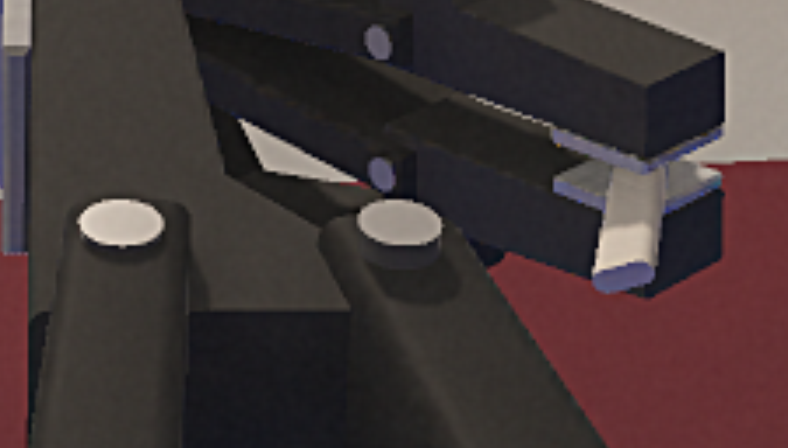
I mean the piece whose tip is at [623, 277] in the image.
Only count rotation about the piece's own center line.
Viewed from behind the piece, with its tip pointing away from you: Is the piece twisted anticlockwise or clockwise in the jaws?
clockwise
